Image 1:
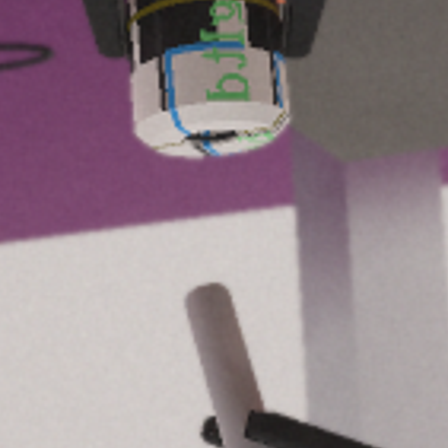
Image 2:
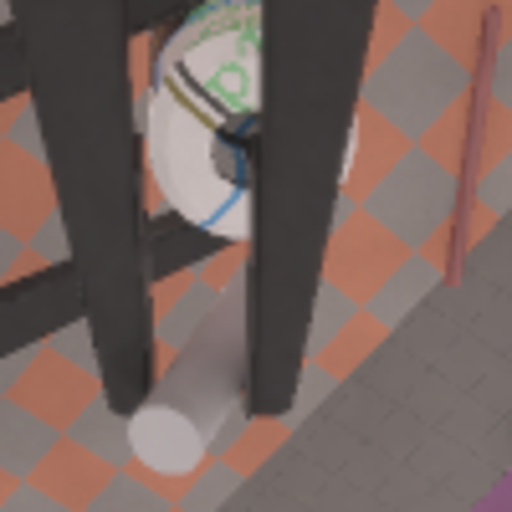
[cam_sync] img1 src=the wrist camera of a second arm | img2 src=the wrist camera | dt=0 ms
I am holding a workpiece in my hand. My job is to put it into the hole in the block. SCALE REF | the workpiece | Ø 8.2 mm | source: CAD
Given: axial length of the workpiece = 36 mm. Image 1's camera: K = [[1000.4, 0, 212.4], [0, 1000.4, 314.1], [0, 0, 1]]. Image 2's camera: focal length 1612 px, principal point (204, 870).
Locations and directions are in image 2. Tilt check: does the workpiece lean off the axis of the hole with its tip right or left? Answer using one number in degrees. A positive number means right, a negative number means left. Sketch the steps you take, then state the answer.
Tip at (273, 276)
30 mm back along its center line: (185, 409)
If it were straight, that would be at (285, 416)
The difference has a component of 98.9 px left
At about 9.33 px/mm, that's 98.9 / 9.33 = 10.6 mm
Its rear end leans asin(10.6 / 30) = 21° that way, so its tip points right
=> 21
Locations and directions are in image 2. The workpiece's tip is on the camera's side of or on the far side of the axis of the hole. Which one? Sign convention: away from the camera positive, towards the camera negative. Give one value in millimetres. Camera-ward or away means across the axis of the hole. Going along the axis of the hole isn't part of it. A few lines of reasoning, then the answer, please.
Image 2: tip at (273, 276), hole at (249, 151)
Image 1: tip at (205, 293), hole at (212, 138)
Let g be the gap along the axis, d the offset away from image 2's camera, and s the offset to the right in image 2
s ≈ 1.7 mm
In image 2 it looks 13.9 mm out along the axis: 0.41 g + 0.91 d - 0.01 s = 13.9
In image 1 it looks 26.0 mm out along the axis: 0.96 g - 0.12 d + 0.24 s = 26.0
Solving: g = 27.0 mm, d = 3.1 mm
=> 3.1
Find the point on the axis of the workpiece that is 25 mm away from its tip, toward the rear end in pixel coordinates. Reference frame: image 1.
(244, 428)
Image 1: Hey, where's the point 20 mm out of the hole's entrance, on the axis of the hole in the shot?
(222, 251)
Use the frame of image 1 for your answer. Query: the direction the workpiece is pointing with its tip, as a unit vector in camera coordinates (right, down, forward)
[-0.26, -0.88, 0.40]
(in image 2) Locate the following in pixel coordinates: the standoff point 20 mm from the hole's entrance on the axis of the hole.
(255, 225)
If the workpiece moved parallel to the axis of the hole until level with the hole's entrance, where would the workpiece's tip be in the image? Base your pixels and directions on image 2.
(264, 174)
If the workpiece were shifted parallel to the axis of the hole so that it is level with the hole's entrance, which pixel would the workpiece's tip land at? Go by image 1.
(191, 140)
